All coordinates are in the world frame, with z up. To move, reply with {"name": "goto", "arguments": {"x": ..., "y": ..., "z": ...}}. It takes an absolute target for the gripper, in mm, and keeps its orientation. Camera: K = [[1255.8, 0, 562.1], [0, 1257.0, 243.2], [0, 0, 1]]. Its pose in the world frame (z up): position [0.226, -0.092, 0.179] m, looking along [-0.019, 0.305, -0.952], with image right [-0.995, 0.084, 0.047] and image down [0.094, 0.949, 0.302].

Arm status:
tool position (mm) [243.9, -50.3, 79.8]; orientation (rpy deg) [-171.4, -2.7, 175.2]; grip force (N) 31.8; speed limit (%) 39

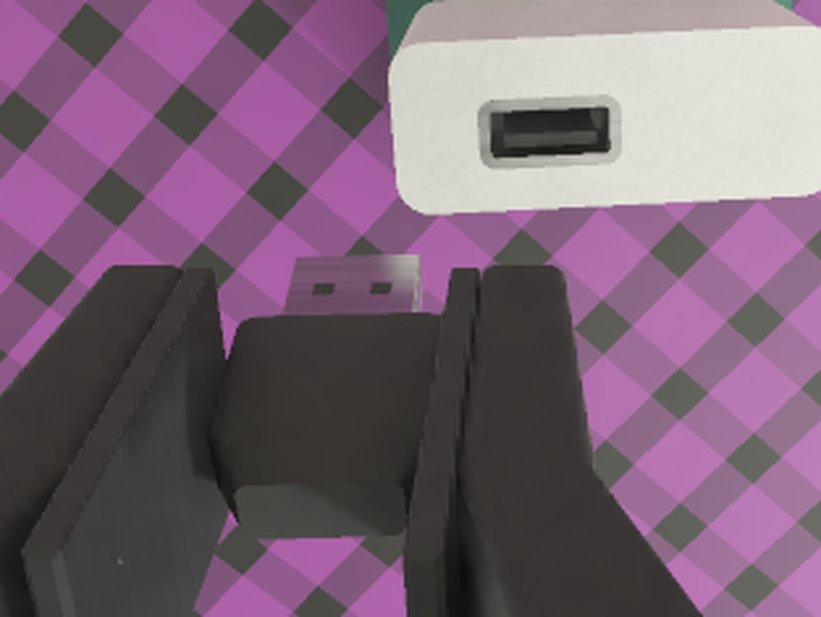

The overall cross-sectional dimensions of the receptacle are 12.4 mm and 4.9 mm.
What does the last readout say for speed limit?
39%
